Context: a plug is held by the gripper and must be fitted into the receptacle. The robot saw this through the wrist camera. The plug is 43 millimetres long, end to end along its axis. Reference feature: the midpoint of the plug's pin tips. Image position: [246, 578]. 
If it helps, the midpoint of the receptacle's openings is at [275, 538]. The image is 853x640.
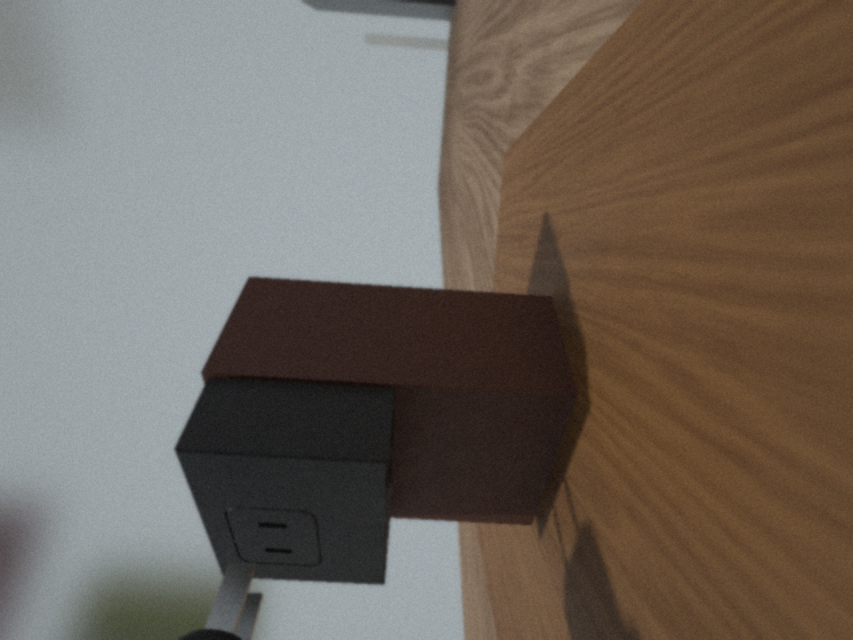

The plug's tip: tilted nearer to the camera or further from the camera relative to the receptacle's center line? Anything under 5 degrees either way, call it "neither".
Further
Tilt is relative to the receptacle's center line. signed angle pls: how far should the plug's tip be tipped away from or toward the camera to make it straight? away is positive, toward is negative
-7°
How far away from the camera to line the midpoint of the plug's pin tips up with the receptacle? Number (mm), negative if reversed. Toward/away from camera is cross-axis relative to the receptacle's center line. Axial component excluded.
-3.5
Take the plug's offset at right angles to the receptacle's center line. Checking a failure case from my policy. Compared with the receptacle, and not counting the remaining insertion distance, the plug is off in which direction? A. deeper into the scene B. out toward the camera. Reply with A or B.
A
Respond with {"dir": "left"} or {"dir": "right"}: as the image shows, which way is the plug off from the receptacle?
{"dir": "left"}
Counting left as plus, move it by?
-4.3 mm
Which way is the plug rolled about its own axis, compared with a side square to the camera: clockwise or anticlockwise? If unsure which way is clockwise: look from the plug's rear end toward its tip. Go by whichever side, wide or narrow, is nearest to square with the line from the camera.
Anticlockwise
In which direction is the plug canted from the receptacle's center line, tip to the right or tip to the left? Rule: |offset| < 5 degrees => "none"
none
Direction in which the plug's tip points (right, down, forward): [0.01, -0.54, 0.84]
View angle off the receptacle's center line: 63 degrees
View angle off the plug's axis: 60 degrees
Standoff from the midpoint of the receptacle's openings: 9.6 mm
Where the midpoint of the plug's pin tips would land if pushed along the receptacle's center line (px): [257, 542]
